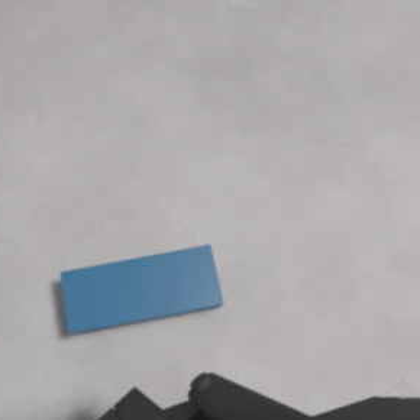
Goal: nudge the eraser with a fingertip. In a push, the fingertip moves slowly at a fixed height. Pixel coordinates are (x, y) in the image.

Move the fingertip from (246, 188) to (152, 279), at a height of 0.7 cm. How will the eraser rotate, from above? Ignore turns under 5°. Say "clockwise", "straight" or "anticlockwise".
clockwise
